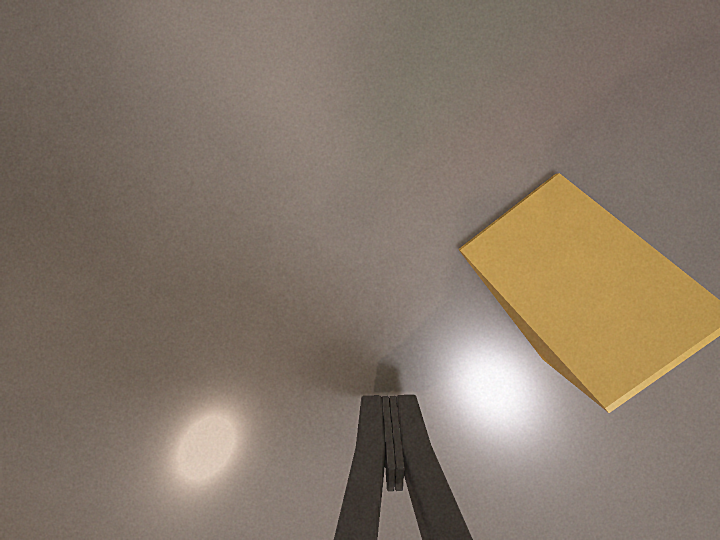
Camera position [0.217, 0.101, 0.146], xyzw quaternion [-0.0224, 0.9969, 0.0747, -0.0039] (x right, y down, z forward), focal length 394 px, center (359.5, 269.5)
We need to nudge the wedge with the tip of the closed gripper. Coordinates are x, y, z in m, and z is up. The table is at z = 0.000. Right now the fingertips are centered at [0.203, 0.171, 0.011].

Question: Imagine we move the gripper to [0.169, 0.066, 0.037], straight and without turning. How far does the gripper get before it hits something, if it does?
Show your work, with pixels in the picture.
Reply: Path of the gripper's tip: [388, 406] to [547, 88]
Height above the table: 0.011 m to 0.037 m
Nothing is in the way.
Answer: All the way
